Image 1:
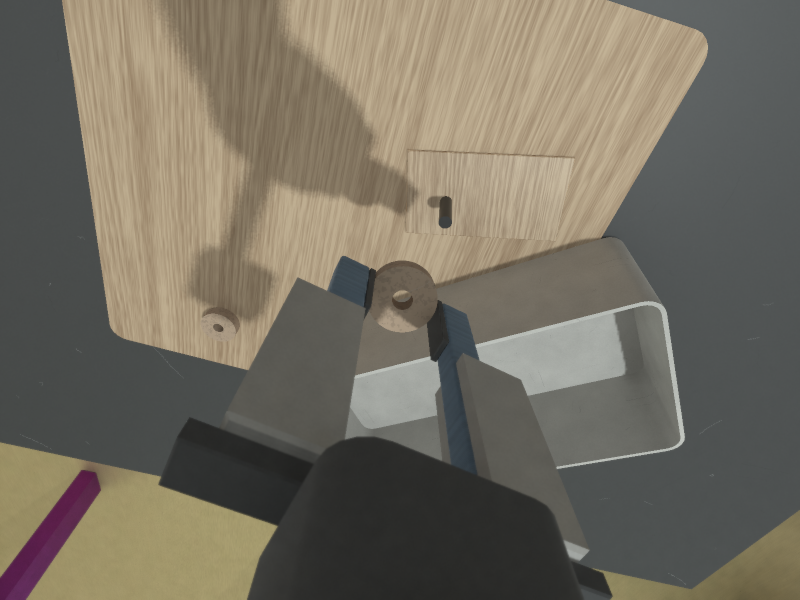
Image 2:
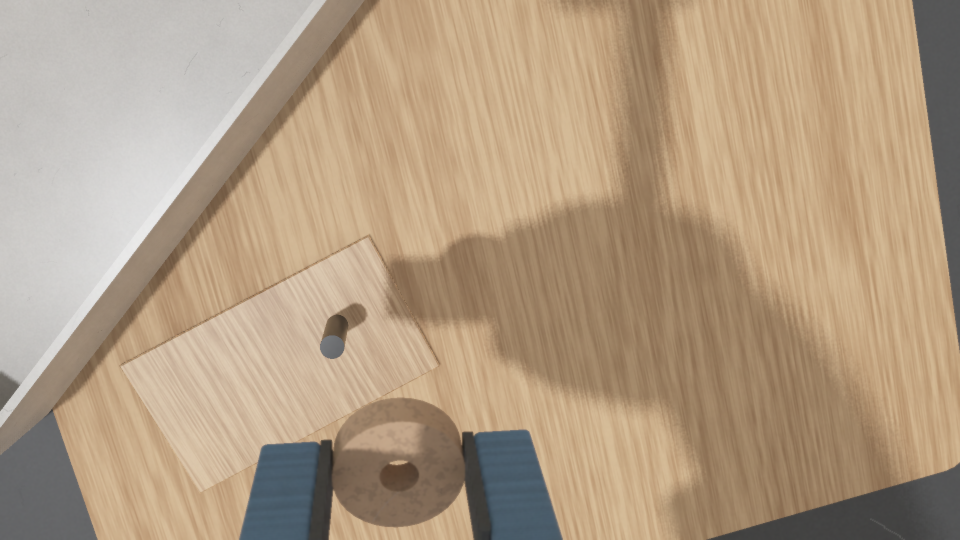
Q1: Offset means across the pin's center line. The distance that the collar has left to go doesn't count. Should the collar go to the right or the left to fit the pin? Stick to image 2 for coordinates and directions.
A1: It should go to the left.

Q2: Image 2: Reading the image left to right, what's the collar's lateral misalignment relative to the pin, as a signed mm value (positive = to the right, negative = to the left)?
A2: +19.5 mm

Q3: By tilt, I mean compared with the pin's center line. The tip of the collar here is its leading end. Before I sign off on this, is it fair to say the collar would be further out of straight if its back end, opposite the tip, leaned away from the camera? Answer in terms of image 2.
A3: Yes

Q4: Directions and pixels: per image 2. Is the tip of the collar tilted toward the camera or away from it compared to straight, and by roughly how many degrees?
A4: Toward the camera, 16°
